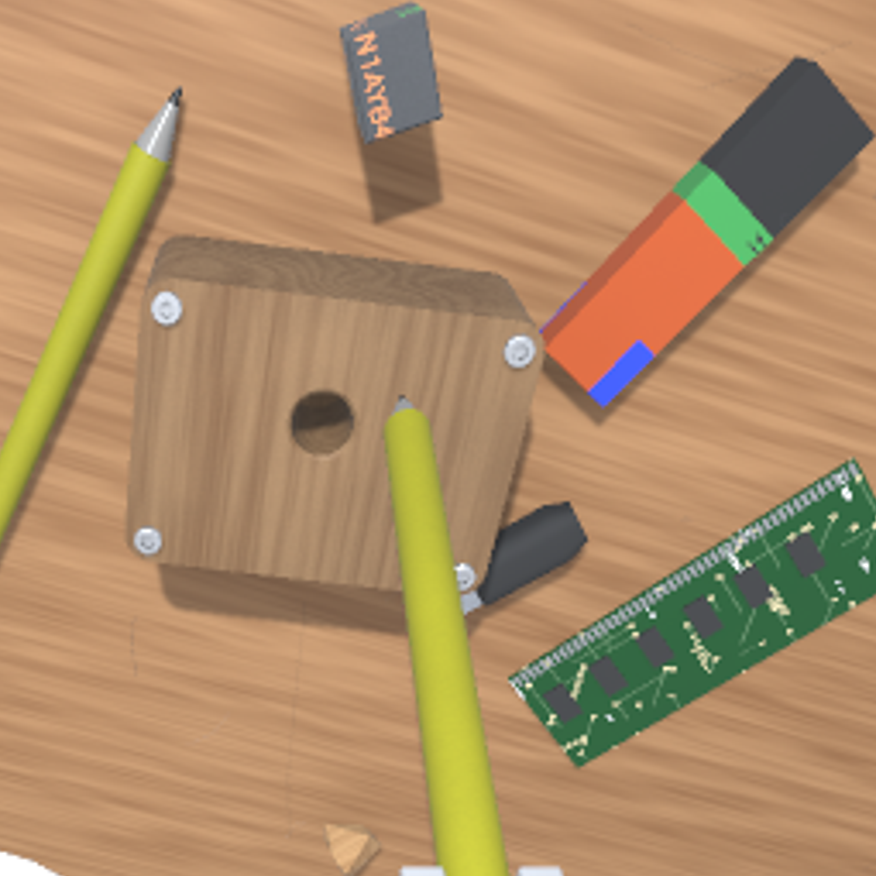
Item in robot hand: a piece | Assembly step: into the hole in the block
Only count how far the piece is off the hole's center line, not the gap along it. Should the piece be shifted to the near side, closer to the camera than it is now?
No

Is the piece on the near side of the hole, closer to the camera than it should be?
Yes

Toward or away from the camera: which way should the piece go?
Away from the camera

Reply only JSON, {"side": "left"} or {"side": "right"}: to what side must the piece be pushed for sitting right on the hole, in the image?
{"side": "left"}

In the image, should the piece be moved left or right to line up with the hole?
Left

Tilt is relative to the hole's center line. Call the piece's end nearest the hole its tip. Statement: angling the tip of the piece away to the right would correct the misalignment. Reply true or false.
false

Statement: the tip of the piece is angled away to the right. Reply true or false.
true

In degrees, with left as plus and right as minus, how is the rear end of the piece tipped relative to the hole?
+2°

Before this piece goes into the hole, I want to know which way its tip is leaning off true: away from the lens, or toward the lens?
Toward the lens

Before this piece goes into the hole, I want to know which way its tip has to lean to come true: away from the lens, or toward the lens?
Away from the lens

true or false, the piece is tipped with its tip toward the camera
true
